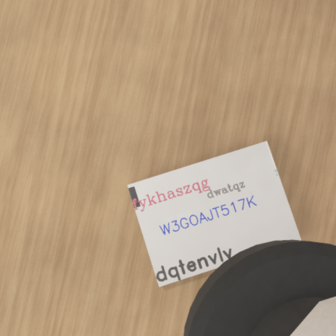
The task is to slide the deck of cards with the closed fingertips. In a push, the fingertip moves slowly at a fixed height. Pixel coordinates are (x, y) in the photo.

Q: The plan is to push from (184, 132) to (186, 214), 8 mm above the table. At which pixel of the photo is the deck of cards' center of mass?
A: (212, 213)

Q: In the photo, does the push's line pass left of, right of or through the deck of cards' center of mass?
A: Left of it

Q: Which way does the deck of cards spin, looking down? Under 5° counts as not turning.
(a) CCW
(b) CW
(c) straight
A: a
